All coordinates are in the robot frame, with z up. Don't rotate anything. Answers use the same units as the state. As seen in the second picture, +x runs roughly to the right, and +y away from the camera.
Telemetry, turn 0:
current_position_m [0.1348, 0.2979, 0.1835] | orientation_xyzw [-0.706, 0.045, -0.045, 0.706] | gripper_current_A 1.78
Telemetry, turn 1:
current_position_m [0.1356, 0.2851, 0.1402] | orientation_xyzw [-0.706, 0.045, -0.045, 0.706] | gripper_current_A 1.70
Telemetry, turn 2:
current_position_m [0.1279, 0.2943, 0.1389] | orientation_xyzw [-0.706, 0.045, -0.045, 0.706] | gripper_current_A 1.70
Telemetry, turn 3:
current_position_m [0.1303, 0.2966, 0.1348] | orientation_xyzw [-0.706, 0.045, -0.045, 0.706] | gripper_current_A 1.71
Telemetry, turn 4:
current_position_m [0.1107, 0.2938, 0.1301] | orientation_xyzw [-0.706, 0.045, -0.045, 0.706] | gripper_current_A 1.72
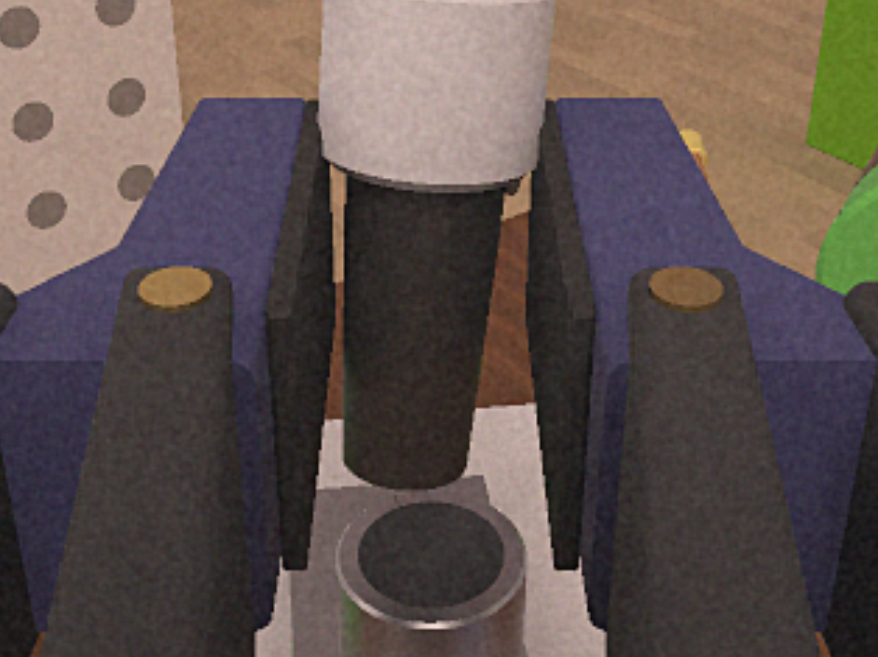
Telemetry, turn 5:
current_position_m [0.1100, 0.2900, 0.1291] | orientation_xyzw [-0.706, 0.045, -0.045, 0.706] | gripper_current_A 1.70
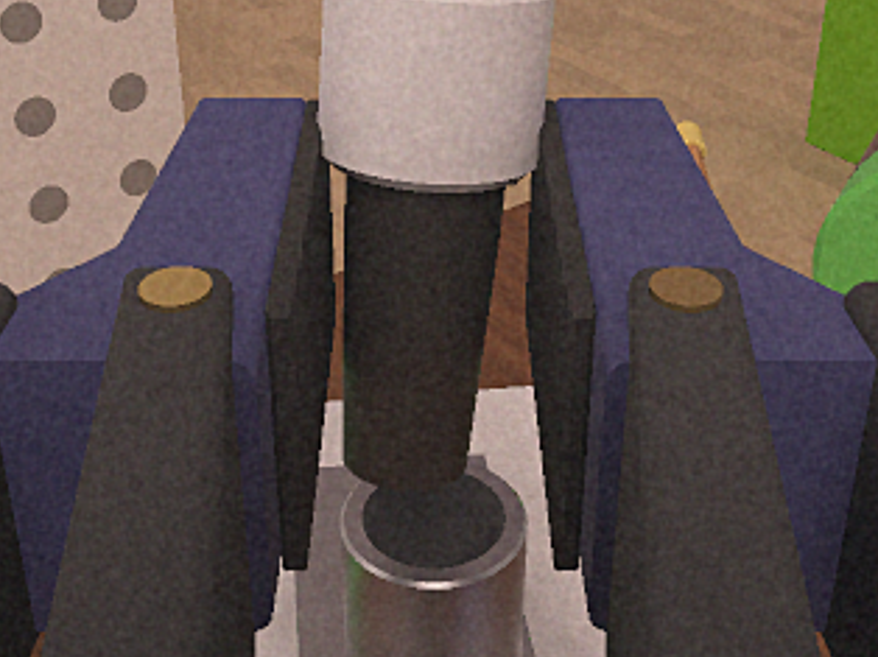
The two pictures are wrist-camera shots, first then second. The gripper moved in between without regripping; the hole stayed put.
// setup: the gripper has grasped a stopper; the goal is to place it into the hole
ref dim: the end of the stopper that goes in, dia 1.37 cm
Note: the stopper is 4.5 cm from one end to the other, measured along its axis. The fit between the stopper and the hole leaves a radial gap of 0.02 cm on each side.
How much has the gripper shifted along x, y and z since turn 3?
[-0.0203, -0.0066, -0.0057]

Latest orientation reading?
[-0.706, 0.045, -0.045, 0.706]

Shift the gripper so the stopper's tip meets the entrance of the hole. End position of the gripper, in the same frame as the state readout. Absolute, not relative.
[0.1130, 0.2922, 0.1197]
